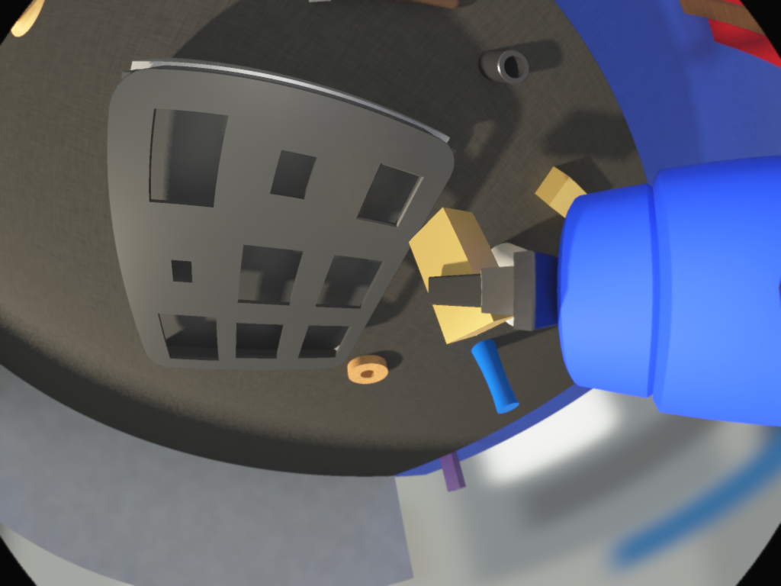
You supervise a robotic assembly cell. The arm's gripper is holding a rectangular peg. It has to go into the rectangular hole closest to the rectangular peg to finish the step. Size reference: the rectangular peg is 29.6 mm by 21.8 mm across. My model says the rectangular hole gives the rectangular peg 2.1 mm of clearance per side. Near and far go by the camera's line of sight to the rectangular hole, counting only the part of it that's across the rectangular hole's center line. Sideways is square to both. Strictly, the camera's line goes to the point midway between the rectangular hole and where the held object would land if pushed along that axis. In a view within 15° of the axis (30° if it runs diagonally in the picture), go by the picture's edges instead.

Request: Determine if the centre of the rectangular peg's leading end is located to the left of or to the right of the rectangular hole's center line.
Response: Right
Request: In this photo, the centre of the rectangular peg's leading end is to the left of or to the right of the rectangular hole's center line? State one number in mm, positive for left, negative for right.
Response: -11.8
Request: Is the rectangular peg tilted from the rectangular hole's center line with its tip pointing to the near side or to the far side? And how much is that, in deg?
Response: Near side, 17°
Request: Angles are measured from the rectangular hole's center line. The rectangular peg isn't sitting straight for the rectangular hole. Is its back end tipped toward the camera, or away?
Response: Away
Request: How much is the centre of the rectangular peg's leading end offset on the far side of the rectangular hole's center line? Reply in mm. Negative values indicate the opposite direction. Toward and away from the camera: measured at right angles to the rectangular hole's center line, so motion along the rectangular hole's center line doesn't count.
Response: 13.6
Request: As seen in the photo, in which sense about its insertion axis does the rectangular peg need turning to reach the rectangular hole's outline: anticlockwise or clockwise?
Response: clockwise
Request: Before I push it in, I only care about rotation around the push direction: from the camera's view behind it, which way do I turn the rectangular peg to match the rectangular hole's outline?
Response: Clockwise
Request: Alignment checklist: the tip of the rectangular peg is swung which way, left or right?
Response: right
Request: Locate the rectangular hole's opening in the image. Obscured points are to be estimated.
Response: (389, 197)
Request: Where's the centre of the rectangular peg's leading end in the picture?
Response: (440, 227)
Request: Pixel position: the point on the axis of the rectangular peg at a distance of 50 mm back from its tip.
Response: (478, 317)
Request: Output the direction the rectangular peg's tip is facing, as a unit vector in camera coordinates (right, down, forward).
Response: [-0.29, -0.90, 0.32]
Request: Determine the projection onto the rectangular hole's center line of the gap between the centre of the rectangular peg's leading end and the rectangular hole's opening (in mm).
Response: 29.1 mm
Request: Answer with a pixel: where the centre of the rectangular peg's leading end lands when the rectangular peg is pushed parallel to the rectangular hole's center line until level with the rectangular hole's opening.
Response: (417, 199)
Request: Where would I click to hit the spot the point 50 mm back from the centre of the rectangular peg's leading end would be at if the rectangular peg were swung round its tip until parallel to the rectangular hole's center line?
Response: (493, 297)
